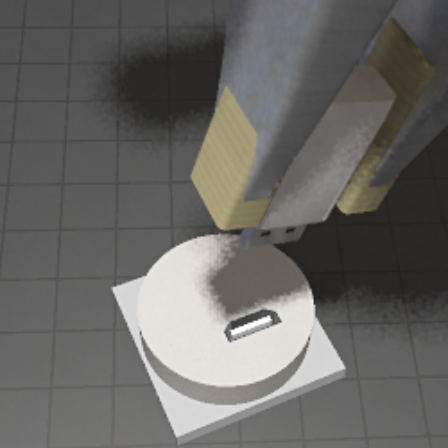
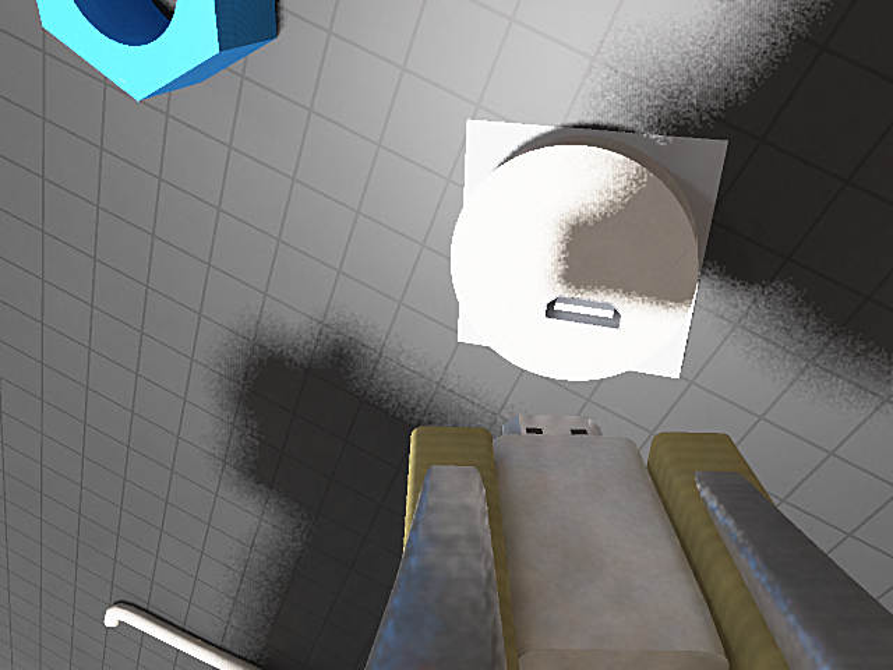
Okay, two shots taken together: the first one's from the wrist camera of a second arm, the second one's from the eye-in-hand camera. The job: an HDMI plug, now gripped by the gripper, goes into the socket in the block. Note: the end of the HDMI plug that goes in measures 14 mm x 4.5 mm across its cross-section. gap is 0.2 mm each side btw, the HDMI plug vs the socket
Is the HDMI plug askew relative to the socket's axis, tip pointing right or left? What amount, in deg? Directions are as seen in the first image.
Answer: Left, 16°
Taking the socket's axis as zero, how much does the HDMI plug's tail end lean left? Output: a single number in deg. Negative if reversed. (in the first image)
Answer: -16
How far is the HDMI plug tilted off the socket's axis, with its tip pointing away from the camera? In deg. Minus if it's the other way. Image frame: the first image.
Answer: -9
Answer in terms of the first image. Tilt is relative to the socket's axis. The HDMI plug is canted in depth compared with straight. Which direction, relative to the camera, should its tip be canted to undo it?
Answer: Away from the camera
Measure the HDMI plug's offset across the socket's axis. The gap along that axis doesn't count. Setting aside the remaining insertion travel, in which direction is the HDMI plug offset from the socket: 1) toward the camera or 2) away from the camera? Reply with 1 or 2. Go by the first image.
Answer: 1
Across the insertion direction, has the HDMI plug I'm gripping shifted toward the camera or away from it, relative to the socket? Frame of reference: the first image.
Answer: It has shifted toward the camera.
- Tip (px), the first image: [266, 237]
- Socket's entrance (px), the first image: [251, 323]
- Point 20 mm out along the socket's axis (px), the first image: [254, 282]
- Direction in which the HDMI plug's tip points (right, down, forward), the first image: [-0.29, 0.63, 0.72]
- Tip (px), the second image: [550, 427]
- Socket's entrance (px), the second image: [582, 311]
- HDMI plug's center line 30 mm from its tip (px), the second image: [591, 586]
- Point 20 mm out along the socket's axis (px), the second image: [566, 356]
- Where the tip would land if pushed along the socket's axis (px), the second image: [587, 320]
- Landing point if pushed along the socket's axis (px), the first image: [257, 327]
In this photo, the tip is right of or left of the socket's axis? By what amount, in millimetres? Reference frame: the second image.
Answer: Right, 1.3 mm
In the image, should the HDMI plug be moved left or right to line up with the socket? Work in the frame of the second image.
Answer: Left
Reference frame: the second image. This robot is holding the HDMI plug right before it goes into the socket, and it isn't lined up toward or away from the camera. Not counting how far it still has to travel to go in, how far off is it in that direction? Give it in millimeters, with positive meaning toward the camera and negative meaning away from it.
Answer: -1.5 mm
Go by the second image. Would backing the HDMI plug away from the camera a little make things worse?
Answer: Yes
